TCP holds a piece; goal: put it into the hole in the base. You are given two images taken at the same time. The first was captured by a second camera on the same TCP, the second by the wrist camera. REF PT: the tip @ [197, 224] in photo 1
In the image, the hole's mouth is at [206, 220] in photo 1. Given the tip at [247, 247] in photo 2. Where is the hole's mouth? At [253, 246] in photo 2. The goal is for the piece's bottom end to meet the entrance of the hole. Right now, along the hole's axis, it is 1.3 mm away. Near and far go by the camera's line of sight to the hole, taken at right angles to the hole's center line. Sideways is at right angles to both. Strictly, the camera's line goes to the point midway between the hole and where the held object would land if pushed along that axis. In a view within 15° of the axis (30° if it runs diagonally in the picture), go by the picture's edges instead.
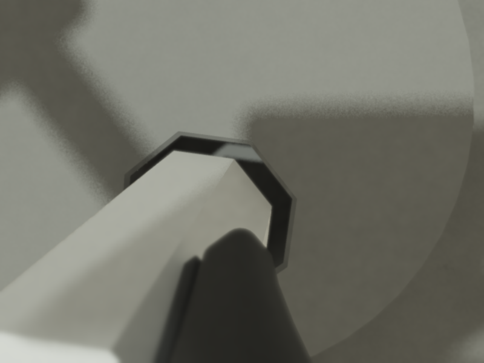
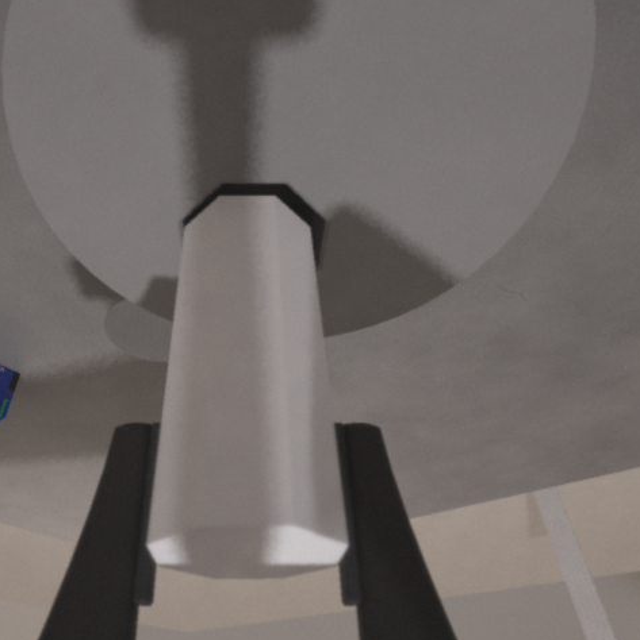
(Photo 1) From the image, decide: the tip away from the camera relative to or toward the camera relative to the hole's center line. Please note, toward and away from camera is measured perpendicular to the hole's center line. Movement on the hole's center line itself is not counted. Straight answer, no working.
Away

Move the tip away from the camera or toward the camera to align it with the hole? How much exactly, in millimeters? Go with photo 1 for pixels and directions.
Toward, 1.2 mm

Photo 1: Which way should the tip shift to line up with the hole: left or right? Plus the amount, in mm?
Right, 1.2 mm

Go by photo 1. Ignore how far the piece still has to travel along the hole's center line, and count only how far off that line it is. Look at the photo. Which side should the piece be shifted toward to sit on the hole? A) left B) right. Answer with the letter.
B

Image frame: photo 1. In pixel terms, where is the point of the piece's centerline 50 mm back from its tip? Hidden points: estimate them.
[121, 346]

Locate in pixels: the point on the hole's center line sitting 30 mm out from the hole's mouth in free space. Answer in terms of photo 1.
[172, 277]

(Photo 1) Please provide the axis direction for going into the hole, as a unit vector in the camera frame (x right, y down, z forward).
[0.12, -0.24, 0.96]

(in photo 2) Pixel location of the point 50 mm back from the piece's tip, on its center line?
[247, 421]

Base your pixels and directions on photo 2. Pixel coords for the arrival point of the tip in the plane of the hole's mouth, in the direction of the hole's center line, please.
[247, 243]

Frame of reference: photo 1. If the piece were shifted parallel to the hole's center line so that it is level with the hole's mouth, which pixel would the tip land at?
[198, 222]
